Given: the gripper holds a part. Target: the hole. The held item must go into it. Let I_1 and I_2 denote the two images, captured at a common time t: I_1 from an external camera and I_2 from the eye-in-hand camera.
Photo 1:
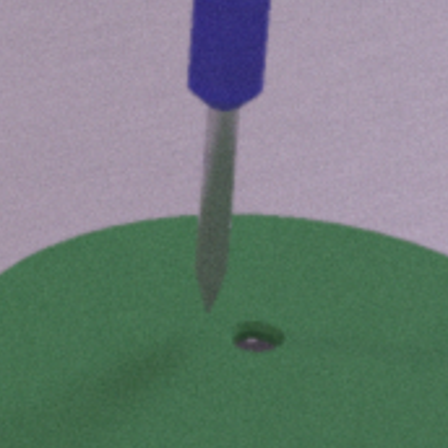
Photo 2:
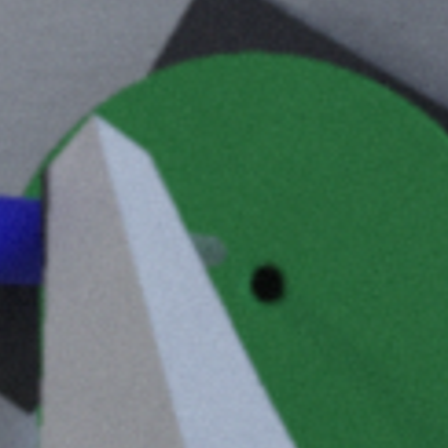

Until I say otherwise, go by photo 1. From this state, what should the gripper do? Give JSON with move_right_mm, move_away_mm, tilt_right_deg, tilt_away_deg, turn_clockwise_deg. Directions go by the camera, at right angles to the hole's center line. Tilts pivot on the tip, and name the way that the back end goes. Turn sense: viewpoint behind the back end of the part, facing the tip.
{"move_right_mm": 5.5, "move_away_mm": -0.8, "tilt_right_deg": 0, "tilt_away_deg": 0, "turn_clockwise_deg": 0}

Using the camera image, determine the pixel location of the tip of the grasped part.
(207, 311)

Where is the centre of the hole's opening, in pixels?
(255, 336)

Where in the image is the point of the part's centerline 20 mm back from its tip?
(219, 154)

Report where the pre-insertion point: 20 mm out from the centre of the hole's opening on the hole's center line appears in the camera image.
(268, 180)

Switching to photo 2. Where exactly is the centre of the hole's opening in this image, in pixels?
(263, 284)

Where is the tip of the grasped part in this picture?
(226, 252)

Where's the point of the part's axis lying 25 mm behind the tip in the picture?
(146, 248)

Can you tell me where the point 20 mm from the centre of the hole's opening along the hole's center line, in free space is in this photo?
(204, 284)

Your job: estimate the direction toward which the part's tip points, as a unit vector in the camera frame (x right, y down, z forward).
[0.43, 0.12, 0.89]

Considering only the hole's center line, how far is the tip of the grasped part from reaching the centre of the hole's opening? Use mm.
2.3 mm

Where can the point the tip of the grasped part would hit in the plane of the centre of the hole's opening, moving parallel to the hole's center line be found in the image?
(232, 253)

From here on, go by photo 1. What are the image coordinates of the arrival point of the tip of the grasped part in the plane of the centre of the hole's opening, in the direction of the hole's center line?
(206, 328)

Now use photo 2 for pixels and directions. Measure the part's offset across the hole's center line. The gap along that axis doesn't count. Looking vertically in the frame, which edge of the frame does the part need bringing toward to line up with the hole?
The bottom edge

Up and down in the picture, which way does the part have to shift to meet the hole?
Down
